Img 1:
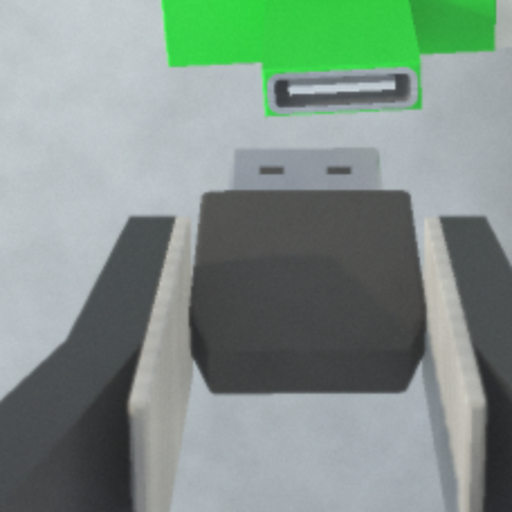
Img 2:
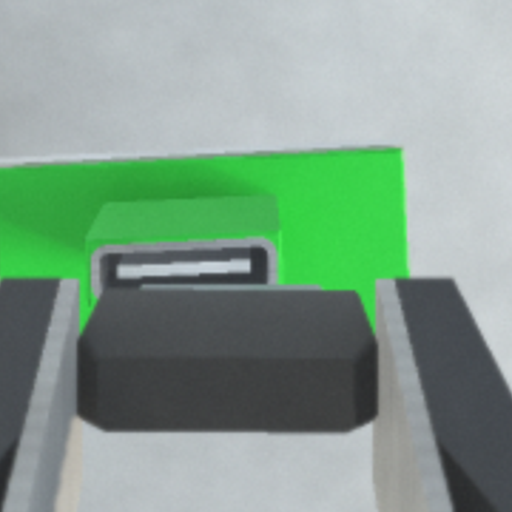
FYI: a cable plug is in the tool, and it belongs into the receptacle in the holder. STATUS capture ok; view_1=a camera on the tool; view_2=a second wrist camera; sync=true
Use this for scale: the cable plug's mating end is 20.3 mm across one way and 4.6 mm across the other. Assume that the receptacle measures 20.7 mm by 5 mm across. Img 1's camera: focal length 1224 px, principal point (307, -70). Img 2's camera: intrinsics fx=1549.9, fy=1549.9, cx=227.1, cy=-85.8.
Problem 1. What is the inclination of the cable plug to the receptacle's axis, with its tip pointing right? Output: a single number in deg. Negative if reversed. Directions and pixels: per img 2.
0
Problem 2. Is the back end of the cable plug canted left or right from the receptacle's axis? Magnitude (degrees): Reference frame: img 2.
0°
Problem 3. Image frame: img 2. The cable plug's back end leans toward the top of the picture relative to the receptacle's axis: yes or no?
Yes
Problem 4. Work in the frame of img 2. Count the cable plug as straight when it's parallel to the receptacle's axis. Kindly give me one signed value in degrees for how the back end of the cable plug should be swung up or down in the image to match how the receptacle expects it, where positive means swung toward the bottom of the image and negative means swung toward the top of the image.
+2°
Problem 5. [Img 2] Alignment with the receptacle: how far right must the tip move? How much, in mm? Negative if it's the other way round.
-5.9
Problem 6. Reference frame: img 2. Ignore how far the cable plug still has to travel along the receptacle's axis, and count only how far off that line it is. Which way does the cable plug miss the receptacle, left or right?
right
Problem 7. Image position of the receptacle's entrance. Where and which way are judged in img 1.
(342, 90)
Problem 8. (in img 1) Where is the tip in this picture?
(304, 161)
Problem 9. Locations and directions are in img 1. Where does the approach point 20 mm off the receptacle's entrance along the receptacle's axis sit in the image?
(347, 164)
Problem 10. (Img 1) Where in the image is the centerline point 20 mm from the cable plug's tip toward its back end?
(306, 256)
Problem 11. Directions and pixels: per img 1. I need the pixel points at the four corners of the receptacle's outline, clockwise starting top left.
(273, 79), (410, 73), (410, 101), (275, 108)
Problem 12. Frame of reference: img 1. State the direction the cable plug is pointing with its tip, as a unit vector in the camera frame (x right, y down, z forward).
[-0.01, -0.42, 0.91]
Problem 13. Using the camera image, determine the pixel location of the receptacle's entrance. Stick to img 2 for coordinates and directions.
(184, 270)
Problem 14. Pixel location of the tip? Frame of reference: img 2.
(230, 304)
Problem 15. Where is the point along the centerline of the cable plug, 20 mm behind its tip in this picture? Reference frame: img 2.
(228, 345)
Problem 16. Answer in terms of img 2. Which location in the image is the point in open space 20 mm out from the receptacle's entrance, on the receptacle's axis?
(177, 309)
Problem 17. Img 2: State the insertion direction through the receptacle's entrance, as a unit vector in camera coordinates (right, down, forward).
[0.01, 0.02, 1.00]
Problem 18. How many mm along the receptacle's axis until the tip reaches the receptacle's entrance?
18.8 mm
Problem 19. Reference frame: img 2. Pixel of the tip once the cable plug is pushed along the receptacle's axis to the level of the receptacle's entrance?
(232, 268)
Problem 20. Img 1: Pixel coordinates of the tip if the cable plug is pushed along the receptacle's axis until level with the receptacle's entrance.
(303, 92)
